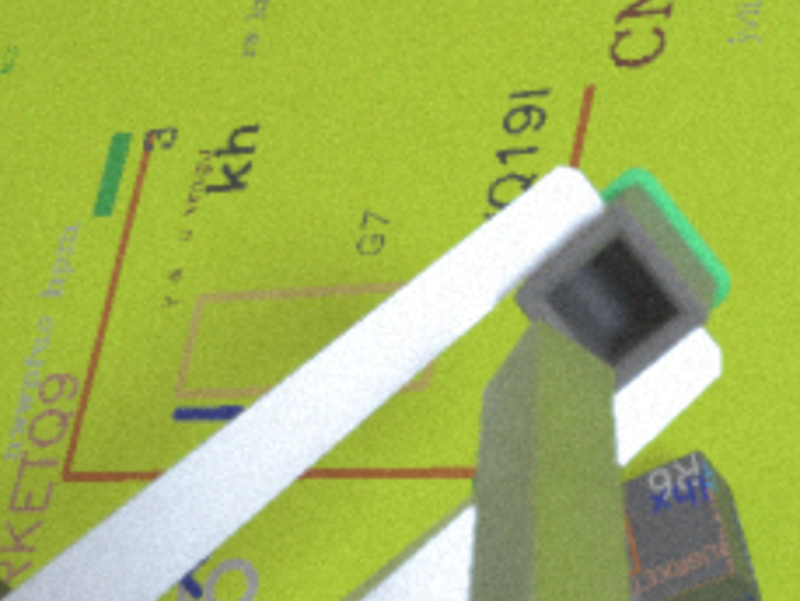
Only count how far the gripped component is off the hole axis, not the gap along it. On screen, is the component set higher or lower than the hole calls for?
lower
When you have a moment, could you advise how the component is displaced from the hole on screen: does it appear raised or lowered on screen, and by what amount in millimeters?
Lowered, 3 mm
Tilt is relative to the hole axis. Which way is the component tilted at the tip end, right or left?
Left
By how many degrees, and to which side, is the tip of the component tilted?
6.7° to the left
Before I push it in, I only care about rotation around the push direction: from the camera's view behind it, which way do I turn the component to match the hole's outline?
Clockwise
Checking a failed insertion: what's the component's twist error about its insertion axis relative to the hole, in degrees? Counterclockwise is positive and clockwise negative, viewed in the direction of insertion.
14.5°
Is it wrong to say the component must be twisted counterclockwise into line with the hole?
Yes
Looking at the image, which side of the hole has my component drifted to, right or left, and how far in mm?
Left, 4 mm
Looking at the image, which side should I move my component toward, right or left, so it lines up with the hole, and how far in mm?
Right, 4 mm
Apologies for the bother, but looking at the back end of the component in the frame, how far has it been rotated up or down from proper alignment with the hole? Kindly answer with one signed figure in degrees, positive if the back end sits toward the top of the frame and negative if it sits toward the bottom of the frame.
-7.9°
